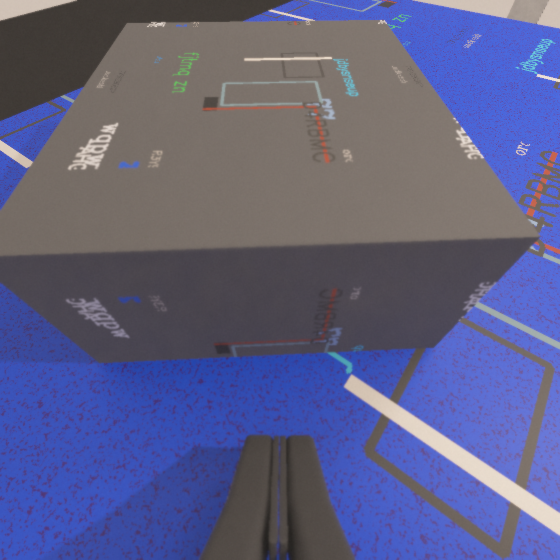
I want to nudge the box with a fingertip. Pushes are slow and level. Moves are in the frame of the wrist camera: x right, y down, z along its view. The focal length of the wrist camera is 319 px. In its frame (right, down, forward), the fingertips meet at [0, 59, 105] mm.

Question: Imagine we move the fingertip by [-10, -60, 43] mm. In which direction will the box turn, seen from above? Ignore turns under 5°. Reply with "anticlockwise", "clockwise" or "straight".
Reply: straight

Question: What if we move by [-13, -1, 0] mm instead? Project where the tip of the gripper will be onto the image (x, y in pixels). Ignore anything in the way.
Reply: [240, 454]

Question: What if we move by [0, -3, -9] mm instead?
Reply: [279, 464]
